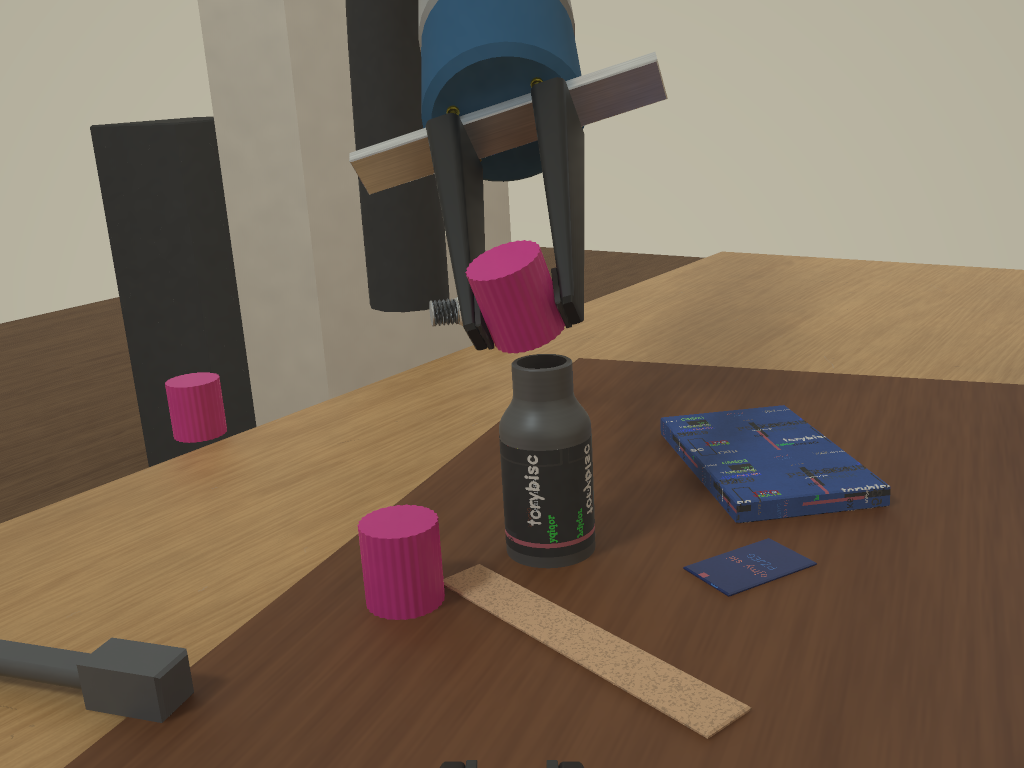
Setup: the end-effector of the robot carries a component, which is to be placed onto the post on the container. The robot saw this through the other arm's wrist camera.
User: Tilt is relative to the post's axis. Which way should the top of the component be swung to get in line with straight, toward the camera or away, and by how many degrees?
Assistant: Away from the camera, 15°
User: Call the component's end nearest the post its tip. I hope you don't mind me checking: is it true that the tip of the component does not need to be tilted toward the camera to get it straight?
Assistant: No
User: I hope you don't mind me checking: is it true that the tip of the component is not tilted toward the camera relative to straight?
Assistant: Yes
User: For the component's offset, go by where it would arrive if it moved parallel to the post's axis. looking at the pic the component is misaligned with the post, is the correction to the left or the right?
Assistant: to the right
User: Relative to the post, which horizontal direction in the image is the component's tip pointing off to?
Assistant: Right
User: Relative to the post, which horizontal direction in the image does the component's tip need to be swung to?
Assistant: Left
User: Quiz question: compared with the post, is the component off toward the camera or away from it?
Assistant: Away from it
